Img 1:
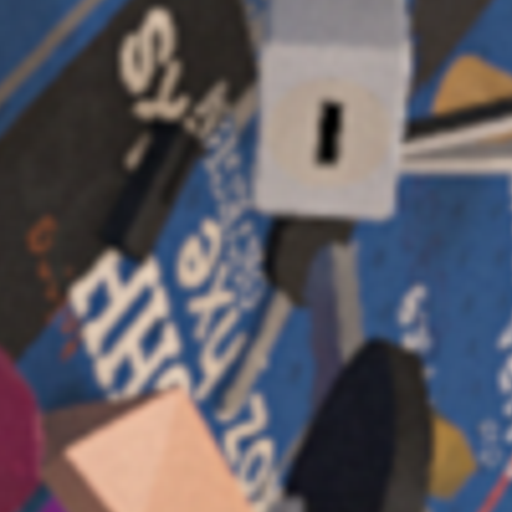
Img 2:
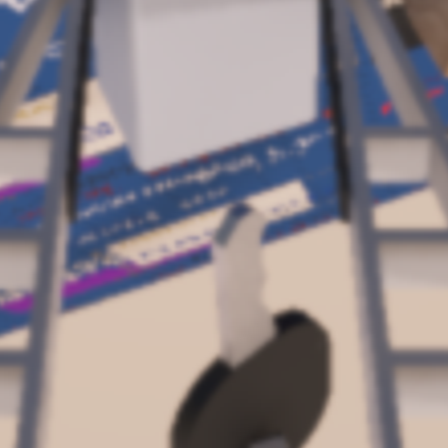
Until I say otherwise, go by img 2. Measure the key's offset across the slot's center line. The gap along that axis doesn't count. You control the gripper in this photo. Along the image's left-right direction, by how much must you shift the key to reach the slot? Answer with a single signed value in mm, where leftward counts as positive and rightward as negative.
+4 mm
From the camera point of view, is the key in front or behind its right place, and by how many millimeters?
Behind, 2 mm
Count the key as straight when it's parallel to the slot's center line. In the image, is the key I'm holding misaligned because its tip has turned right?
No
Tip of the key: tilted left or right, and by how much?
Left by 2°
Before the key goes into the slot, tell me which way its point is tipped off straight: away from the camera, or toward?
Away
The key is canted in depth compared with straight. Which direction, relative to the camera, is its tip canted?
Away from the camera
